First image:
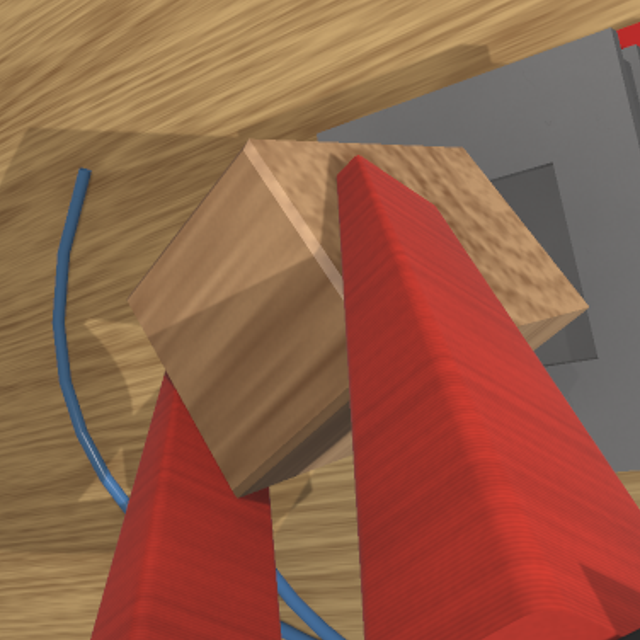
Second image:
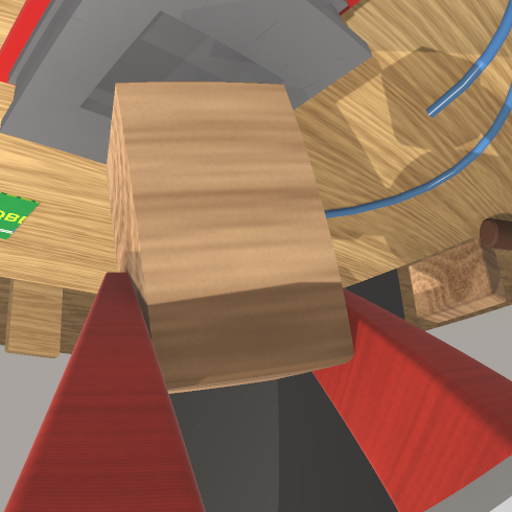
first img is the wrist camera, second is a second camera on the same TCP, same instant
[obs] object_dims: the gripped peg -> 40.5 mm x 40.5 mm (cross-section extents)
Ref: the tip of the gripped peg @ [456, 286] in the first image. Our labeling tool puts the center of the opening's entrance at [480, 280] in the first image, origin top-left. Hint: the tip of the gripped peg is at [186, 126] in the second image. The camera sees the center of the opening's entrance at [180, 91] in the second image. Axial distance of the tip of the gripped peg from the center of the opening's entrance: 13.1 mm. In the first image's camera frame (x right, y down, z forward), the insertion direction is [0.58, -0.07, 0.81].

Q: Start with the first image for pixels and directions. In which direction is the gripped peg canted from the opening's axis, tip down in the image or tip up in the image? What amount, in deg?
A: 0 deg
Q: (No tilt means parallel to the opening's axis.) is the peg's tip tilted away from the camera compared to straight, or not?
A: no
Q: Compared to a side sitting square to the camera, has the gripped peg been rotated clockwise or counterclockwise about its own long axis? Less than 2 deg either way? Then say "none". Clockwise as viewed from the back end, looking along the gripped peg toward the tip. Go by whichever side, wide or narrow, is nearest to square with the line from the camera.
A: counterclockwise
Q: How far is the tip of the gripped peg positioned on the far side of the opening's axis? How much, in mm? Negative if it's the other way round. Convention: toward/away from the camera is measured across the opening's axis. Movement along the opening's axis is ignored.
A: 0
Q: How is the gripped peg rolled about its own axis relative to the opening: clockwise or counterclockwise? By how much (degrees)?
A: 26 deg counterclockwise
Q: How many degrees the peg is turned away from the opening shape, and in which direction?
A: 26° counterclockwise
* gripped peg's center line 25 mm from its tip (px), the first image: [388, 298]
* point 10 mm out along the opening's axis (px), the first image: [462, 283]
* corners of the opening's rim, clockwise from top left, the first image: [377, 212], [552, 162], [598, 358], [415, 386]
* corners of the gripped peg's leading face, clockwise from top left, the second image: [119, 82], [276, 83], [233, 161], [109, 165]
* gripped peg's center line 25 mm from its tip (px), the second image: [204, 212]
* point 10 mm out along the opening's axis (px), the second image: [183, 118]
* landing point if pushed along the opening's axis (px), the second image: [182, 90]
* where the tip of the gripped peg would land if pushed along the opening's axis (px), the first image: [479, 282]
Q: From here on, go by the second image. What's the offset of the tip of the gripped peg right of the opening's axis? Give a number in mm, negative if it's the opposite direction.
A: 0
